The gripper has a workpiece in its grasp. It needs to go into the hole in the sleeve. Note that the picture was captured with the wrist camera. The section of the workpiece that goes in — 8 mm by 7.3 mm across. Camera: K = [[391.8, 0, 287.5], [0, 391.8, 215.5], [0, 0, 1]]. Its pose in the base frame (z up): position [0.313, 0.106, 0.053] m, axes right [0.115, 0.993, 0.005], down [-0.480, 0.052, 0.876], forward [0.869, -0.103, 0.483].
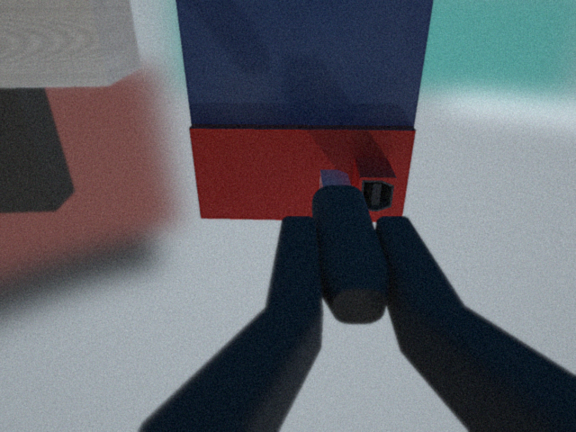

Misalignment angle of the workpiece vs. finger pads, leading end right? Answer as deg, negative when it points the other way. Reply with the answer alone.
0
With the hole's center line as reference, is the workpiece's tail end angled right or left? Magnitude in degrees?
Right, 2 degrees
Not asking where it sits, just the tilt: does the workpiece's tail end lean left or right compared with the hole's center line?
Right
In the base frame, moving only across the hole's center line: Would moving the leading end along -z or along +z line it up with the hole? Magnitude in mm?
+z, 3.9 mm
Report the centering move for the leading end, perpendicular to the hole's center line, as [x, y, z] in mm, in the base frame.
[0.8, 12.1, 3.9]
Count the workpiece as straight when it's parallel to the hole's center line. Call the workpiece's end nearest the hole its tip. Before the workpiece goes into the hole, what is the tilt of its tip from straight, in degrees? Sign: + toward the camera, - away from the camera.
+2°
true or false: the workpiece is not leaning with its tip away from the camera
true
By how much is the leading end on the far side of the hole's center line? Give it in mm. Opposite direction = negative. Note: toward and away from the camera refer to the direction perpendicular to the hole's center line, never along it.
-7.2
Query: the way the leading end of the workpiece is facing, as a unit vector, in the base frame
[0.99, -0.11, -0.02]
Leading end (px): (333, 182)
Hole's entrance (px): (376, 196)
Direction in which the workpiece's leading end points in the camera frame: [0.01, -0.50, 0.86]
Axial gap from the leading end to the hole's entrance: 0.3 mm
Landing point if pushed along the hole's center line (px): (332, 182)
